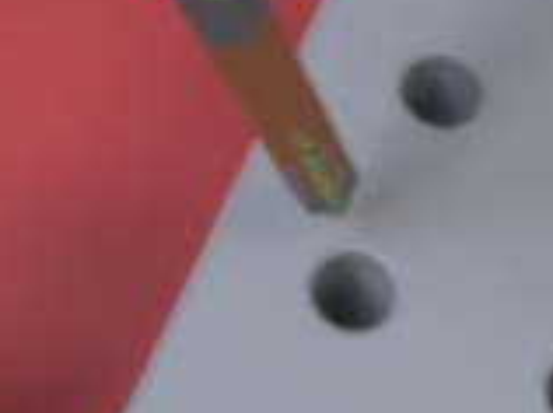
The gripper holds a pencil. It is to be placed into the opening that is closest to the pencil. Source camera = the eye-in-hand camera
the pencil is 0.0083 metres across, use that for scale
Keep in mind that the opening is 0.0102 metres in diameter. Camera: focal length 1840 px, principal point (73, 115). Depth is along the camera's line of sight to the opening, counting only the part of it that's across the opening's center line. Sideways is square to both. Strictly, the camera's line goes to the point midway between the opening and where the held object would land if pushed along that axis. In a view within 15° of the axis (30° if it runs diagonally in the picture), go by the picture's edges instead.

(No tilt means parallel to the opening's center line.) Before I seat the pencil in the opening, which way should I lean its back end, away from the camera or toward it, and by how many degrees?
Away from the camera, by 9 degrees.
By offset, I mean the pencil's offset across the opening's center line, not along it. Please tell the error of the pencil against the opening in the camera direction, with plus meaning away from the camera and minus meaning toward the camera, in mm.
+7.2 mm
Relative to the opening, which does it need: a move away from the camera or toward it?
toward
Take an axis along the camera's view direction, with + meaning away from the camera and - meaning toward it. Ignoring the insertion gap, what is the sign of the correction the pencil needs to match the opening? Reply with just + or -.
-
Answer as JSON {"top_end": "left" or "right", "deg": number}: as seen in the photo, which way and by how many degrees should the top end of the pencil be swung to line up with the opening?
{"top_end": "right", "deg": 17}
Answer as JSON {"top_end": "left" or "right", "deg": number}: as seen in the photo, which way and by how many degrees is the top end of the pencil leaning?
{"top_end": "left", "deg": 17}
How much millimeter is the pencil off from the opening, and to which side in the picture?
4.0 mm to the left
